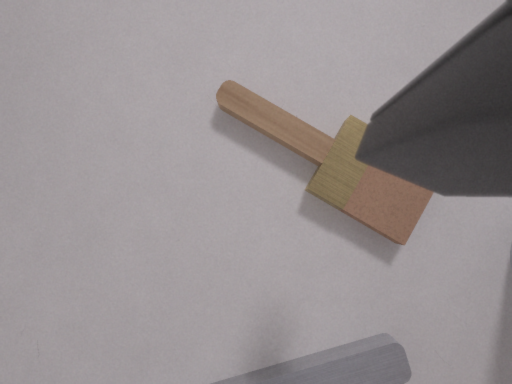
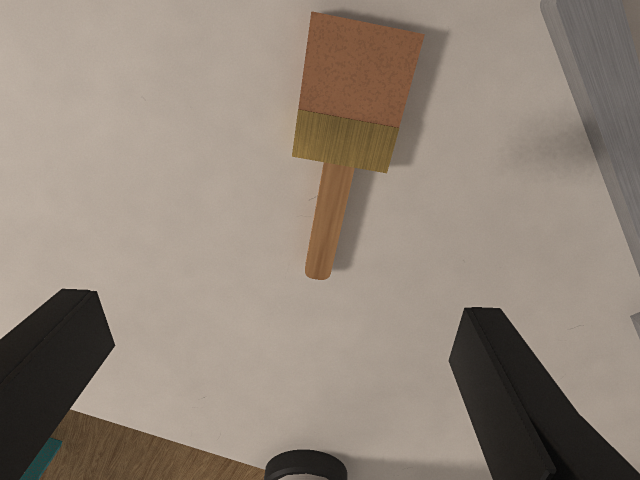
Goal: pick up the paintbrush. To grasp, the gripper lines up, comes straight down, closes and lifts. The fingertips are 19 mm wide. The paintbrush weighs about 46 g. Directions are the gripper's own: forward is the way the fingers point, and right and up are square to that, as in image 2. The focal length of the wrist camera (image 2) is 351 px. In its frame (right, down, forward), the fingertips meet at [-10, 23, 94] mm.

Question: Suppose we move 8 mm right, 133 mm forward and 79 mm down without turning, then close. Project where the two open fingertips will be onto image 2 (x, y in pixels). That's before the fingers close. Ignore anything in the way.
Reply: [251, 276] and [382, 282]

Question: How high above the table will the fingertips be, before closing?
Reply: 8 mm

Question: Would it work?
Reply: Yes.
